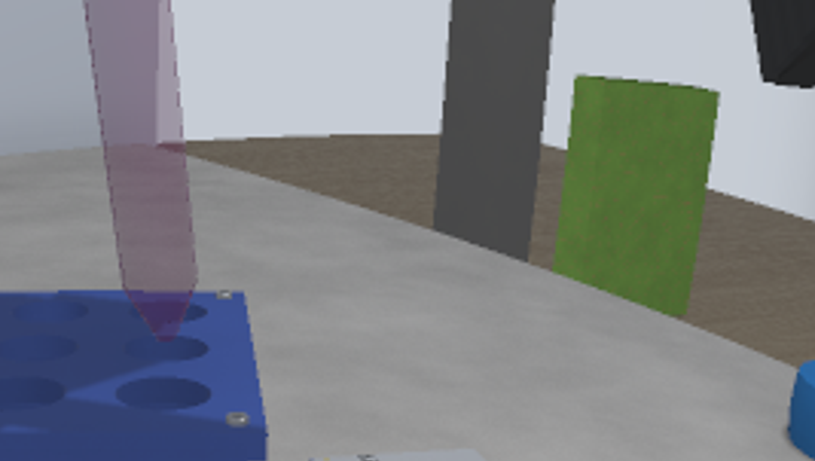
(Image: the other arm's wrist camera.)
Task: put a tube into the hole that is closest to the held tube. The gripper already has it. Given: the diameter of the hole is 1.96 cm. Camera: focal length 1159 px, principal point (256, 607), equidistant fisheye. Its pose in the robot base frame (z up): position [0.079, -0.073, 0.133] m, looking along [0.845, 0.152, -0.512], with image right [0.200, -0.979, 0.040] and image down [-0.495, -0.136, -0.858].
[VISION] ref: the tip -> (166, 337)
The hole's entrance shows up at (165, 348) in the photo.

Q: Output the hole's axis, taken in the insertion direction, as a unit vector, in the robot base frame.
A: [0.00, 0.00, -1.00]
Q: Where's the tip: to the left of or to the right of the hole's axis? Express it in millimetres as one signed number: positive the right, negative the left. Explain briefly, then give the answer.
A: Tip at (166, 337), hole at (165, 348)
Gap along the axis ≈ 1.8 mm
Pushed straight in, it lands at (166, 345)
Its miss has a component of 0.7 px to the right
Scale that way ≈ 4.41 px/mm
Offset = 0.7 / 4.41 = 0.2 mm
So: 0.2
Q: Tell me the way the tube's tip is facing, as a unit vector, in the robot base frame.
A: [0.27, -0.04, -0.96]
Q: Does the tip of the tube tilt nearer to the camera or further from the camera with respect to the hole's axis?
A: further
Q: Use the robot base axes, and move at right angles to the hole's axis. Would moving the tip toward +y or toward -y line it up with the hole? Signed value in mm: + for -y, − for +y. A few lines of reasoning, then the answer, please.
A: Move to the right ≈ -0.2 mm, along [0.27, -0.96, 0.00]
Move further from the camera ≈ -1.9 mm, along [0.96, 0.27, 0.00]
y: -0.2 × -0.96 + -1.9 × 0.27 = -0.3 mm
So: 0.3
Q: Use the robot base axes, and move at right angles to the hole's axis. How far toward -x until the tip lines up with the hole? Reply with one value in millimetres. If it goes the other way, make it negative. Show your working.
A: Move to the right ≈ -0.2 mm, along [0.27, -0.96, 0.00]
Move further from the camera ≈ -1.9 mm, along [0.96, 0.27, 0.00]
x: -0.2 × 0.27 + -1.9 × 0.96 = -1.9 mm
So: 1.9
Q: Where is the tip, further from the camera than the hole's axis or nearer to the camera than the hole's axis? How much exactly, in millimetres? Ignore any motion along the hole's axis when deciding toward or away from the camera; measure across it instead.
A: Can't tell exactly from this view: somewhere between 5.0 mm nearer and 5.0 mm further. A closer look or another angle would help.
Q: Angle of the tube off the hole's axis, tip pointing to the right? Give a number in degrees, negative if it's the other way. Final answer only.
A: 6
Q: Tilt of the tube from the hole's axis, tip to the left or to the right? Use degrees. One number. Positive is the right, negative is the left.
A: 6
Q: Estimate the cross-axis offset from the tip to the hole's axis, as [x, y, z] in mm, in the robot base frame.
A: [-1.9, -0.3, 0.0]
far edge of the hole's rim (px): (166, 335)
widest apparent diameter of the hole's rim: 86 px
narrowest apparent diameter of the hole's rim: 27 px
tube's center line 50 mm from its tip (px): (142, 135)
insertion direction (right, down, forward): [-0.04, 0.86, 0.51]
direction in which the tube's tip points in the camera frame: [0.06, 0.70, 0.72]
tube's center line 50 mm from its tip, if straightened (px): (170, 119)
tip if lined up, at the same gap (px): (166, 340)
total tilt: 16°
